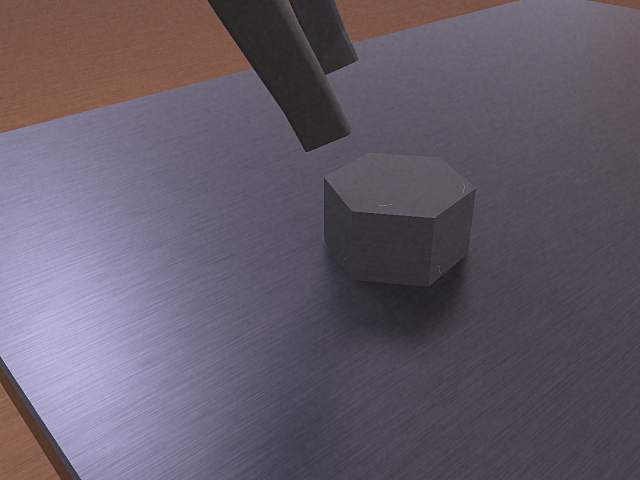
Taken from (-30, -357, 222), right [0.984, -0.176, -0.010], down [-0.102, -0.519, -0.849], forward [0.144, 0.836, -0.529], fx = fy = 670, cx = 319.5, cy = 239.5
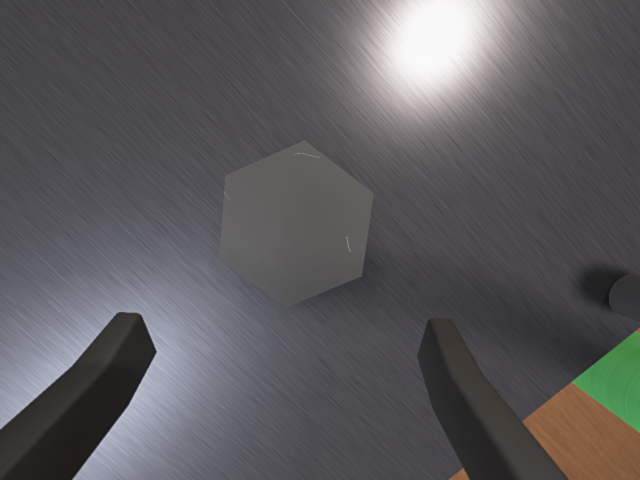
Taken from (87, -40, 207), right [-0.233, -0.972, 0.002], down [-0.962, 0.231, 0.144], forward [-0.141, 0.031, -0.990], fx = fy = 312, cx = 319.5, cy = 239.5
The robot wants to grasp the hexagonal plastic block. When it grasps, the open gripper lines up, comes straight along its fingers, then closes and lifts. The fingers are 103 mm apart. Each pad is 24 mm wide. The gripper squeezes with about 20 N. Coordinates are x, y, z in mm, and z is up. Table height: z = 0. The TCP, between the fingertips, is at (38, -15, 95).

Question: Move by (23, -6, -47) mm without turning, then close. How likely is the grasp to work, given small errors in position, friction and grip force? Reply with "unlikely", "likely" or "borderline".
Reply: borderline

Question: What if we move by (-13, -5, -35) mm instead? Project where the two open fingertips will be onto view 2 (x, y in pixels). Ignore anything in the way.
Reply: (205, 324) and (413, 328)

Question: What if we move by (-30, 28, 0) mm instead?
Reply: (105, 420) and (366, 424)

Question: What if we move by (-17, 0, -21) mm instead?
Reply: (186, 349) and (414, 353)
